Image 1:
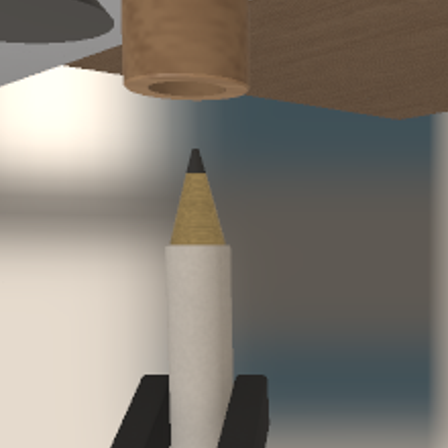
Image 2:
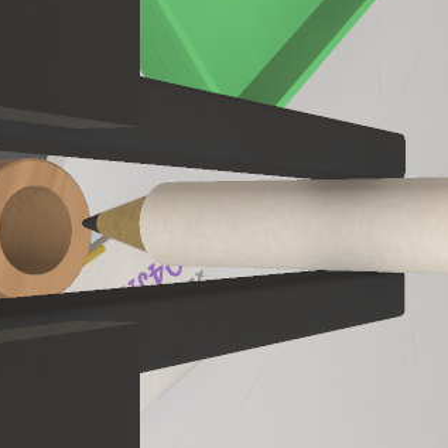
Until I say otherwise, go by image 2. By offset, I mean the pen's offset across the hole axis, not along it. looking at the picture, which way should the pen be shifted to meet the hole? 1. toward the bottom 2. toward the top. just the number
1
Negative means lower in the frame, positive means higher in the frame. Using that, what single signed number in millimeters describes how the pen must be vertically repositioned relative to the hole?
-1.0 mm
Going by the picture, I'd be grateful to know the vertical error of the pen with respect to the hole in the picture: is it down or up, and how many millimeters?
Up, 1.0 mm
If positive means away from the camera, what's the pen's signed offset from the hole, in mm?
+1.1 mm
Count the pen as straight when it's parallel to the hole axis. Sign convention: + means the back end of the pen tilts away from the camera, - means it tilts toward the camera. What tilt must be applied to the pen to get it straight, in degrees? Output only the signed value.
-5
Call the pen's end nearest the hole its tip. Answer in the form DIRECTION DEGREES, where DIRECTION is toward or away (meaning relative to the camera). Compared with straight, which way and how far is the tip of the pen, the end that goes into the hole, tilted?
toward 5
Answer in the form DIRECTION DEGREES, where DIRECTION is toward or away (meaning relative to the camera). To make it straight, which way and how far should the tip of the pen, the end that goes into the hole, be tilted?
away 5
